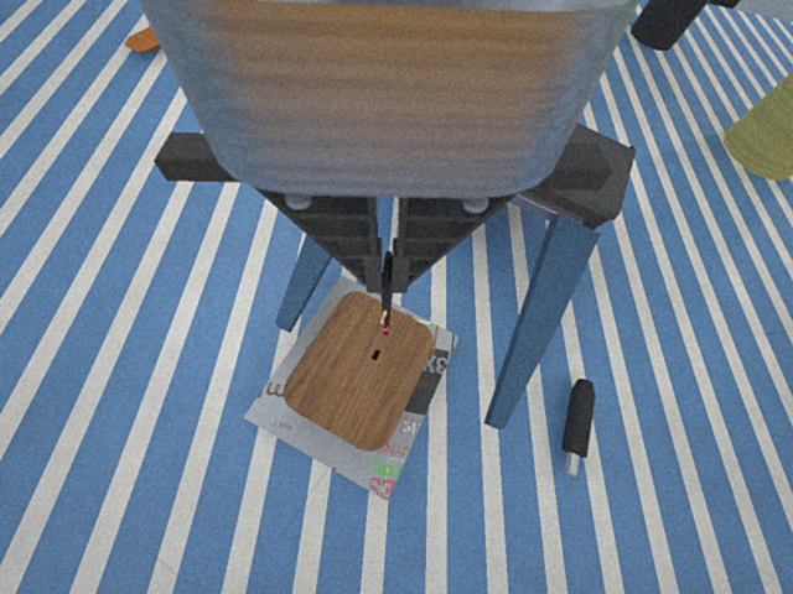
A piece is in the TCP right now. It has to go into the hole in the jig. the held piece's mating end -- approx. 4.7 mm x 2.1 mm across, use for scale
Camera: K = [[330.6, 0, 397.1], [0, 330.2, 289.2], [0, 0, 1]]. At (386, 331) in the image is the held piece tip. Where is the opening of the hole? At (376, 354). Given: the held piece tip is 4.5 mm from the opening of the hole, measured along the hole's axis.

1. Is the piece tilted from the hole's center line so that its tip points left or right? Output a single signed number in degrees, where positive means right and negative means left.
8
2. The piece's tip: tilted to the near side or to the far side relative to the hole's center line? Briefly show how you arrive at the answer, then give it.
If it were straight, the piece would be seen about 19° from end-on
It's seen about 25° from end-on
Its rear end leans 25 - 19 = 6° to the far side, so its tip points to the near side
Answer: Near side
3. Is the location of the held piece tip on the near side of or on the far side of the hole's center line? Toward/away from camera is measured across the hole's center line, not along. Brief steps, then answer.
Tip at (386, 331), hole at (376, 354)
Gap along the axis ≈ 4.5 mm
Pushed straight in, it lands at (385, 333)
Its miss has a component of 22.8 px to the far side
Scale that way ≈ 2.06 px/mm
Offset = 22.8 / 2.06 = 11.1 mm
Answer: Far side
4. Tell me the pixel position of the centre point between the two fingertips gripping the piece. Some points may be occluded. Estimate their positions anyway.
(386, 282)
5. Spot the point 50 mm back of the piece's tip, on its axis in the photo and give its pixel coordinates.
(387, 268)
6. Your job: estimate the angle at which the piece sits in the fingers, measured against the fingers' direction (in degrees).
0°
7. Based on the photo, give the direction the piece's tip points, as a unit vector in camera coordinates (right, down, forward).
[-0.03, 0.53, 0.85]
